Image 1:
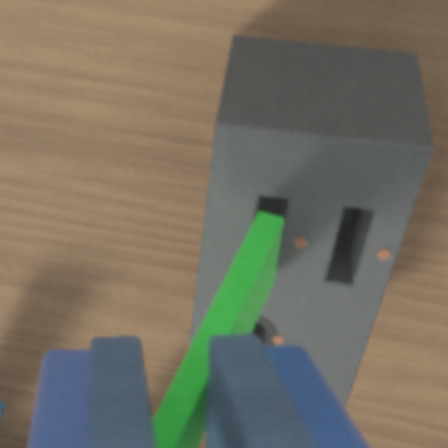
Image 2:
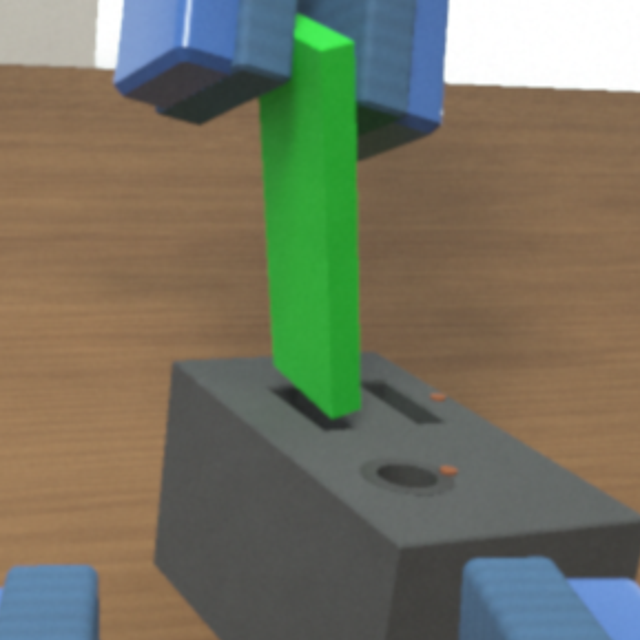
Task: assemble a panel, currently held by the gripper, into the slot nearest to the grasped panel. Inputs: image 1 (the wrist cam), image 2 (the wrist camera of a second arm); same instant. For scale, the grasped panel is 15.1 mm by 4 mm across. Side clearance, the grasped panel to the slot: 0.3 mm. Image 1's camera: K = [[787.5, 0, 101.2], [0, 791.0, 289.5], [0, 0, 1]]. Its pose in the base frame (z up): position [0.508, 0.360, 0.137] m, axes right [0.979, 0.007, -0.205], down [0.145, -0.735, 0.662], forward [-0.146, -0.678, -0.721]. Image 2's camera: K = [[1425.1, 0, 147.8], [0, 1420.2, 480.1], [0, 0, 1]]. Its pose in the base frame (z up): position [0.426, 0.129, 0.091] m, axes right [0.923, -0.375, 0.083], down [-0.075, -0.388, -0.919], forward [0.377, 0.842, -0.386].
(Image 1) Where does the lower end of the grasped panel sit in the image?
[267, 247]
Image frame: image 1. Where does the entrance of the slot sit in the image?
[266, 237]
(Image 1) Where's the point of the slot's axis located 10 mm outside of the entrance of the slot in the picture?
[263, 276]
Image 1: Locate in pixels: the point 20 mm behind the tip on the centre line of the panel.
[224, 336]
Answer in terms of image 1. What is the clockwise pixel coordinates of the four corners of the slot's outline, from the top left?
[259, 197], [288, 200], [273, 274], [246, 271]
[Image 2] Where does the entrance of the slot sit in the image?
[311, 406]
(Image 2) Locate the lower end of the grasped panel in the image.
[315, 387]
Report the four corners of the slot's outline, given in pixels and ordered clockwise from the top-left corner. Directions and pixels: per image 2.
[267, 387], [299, 385], [358, 427], [325, 429]
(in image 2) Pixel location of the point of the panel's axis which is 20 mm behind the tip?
[310, 244]
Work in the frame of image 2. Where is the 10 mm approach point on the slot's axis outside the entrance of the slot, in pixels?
[321, 331]
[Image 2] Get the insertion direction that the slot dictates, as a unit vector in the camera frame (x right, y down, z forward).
[-0.08, 0.92, 0.39]
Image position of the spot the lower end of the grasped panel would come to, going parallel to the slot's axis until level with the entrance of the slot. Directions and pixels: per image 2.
[313, 406]
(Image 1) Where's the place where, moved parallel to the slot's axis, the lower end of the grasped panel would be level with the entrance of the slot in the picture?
[268, 237]
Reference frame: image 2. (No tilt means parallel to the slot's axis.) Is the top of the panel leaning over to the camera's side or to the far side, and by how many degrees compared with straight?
To the camera's side, 14 degrees.
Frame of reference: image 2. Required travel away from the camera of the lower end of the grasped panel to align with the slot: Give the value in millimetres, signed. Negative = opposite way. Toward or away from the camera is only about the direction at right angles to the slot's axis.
-0.1
